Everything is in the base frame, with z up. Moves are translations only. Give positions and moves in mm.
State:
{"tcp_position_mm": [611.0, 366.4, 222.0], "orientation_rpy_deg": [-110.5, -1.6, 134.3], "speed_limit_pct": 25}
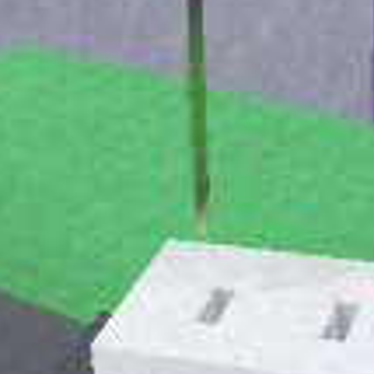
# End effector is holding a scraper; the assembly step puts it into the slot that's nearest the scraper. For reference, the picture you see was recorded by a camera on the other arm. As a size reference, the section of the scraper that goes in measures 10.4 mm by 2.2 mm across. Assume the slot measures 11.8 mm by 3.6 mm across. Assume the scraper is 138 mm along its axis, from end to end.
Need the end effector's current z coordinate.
222.0 mm

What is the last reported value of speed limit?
25%

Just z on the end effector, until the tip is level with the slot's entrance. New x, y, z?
[611.0, 366.4, 209.0]

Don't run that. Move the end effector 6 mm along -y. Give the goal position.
[611.0, 360.4, 222.0]
